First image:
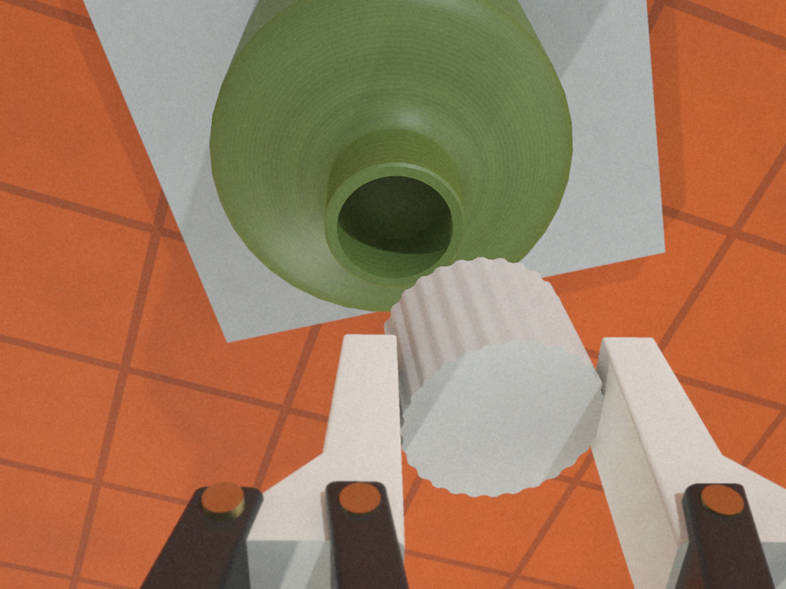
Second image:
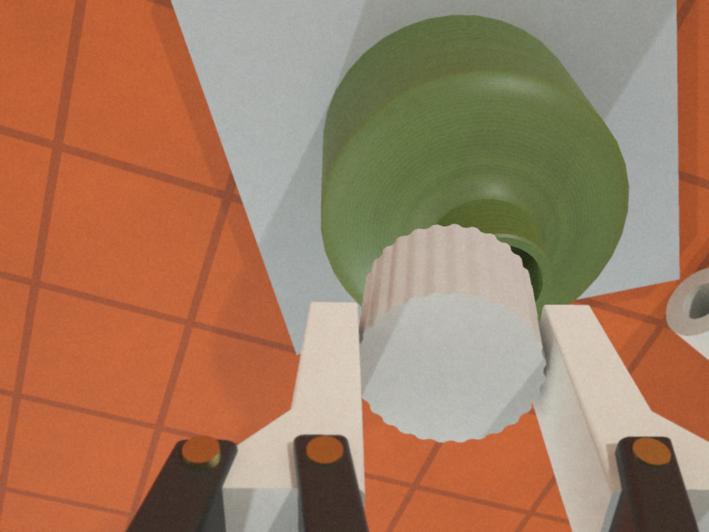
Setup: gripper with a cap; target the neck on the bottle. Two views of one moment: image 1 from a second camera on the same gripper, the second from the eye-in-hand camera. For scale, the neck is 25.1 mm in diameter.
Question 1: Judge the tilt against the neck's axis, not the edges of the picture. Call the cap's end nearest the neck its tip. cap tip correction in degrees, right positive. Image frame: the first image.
6
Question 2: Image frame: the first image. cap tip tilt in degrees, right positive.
-6
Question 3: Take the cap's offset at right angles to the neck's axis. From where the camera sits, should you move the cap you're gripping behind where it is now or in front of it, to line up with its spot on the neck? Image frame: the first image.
In front
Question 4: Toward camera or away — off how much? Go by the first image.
11.7 mm away from the camera.
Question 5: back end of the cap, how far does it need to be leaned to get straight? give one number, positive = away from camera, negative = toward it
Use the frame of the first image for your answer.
-2°
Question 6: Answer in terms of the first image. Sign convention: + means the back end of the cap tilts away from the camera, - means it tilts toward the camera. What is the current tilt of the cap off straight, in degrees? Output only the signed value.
+2
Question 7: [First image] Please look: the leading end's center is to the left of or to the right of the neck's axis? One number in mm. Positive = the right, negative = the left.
11.3
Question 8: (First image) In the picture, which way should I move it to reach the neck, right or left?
left
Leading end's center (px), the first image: (473, 335)
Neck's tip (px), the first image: (395, 229)
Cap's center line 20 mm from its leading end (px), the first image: (501, 416)
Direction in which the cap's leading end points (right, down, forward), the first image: [-0.13, -0.56, 0.82]
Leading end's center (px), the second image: (447, 297)
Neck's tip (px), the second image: (493, 286)
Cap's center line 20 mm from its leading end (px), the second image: (448, 366)
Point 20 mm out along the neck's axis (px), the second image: (511, 346)
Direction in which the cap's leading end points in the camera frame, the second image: [0.09, -0.52, 0.85]
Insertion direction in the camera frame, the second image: [-0.02, -0.54, 0.84]
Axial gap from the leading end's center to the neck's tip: 18.3 mm
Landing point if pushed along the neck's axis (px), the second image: (436, 245)
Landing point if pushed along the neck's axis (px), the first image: (463, 277)
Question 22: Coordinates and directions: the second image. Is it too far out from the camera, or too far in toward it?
Too far in toward the camera, 13.3 mm.
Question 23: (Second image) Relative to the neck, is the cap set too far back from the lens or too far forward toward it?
Too far forward toward the lens, 13.3 mm.
